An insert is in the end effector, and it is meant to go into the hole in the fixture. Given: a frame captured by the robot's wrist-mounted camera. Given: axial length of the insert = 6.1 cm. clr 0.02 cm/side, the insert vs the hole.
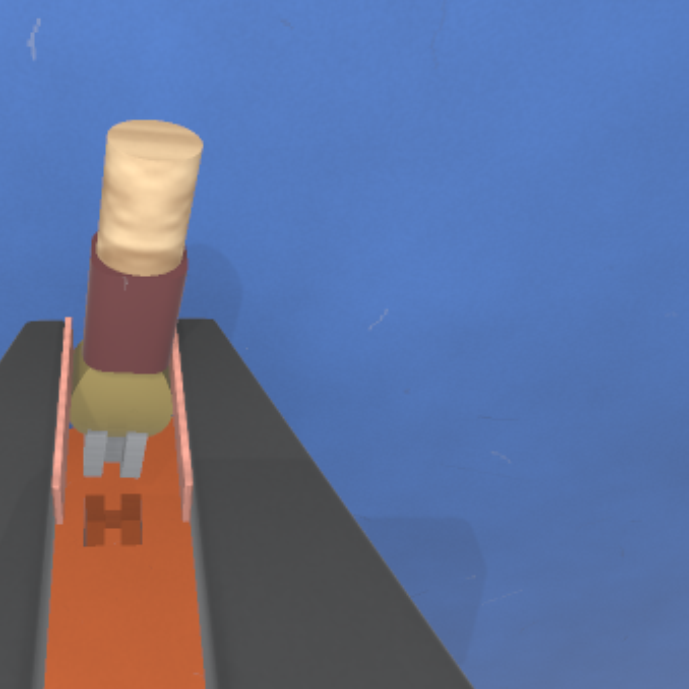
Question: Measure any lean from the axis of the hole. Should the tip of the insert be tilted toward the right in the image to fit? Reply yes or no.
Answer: yes
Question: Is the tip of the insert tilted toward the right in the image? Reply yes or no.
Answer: no
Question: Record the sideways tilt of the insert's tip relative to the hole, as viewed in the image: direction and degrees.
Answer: Left, 5.8°
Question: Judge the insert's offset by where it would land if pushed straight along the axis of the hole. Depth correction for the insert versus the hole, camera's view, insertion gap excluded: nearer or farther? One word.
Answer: nearer
